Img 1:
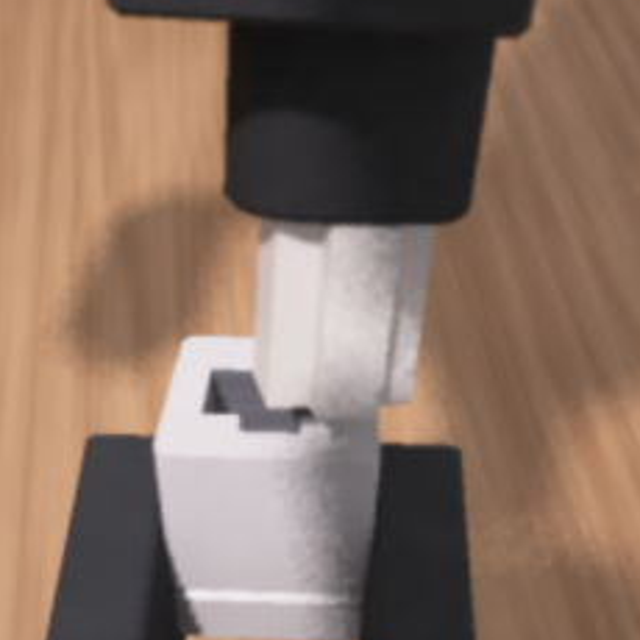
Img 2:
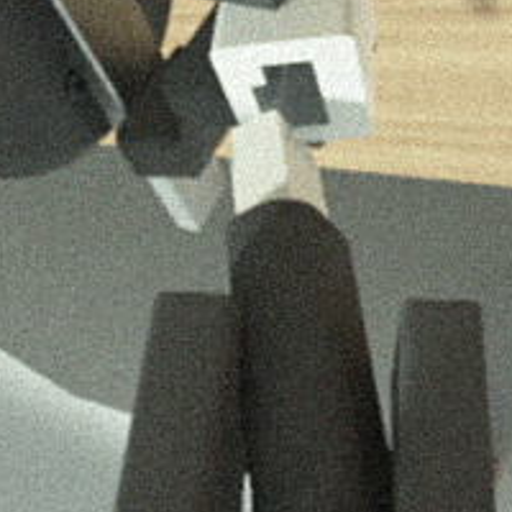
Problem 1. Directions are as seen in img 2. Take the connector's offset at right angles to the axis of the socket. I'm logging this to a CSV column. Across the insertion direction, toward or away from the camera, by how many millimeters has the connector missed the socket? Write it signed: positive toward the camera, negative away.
-5.8
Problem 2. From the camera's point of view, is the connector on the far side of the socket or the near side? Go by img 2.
The far side
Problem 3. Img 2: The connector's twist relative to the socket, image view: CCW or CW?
CCW
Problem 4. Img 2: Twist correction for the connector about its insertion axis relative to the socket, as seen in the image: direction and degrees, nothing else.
clockwise 14°
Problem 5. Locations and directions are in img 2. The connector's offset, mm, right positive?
-2.2 mm
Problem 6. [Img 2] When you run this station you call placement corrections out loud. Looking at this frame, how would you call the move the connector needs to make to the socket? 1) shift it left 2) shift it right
2
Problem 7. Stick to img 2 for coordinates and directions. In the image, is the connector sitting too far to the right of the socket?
No
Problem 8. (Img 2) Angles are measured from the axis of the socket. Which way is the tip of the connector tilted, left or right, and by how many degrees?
Left, 11 degrees
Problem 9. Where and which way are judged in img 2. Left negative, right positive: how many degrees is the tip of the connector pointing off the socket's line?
-11°
